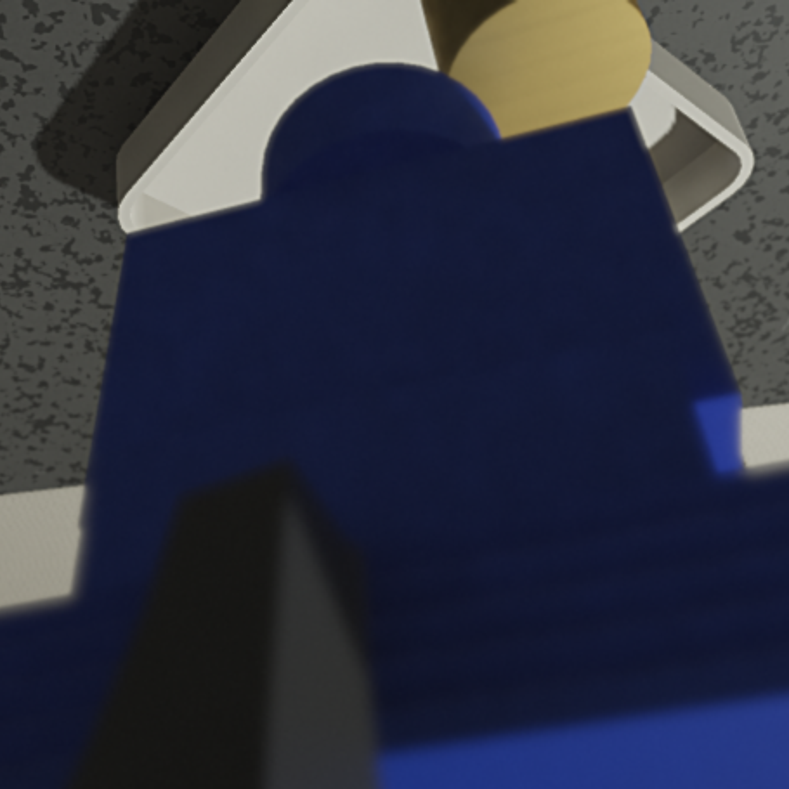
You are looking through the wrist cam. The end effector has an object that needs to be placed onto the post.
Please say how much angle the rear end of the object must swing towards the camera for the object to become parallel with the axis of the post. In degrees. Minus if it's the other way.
-13

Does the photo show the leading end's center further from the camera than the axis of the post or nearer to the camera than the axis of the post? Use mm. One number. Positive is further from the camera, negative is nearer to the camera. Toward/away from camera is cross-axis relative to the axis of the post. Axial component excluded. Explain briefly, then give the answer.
Leading end at [382, 175], post at [547, 77]
Gap along the axis ≈ 3.1 mm
Pushed straight on, it lands at [377, 151]
Its miss has a component of 17.2 px further from the camera
Scale that way ≈ 8.33 px/mm
Offset = 17.2 / 8.33 = 2.1 mm
Answer: 2.1

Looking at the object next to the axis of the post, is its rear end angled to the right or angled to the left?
Left

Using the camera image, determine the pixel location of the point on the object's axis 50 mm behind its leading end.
[422, 614]

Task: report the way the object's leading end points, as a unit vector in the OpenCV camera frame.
[0.00, -0.74, 0.68]

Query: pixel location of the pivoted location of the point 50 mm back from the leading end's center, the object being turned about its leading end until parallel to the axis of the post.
[488, 688]

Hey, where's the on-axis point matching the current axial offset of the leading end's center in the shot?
[555, 101]

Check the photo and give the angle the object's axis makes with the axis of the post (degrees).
14°
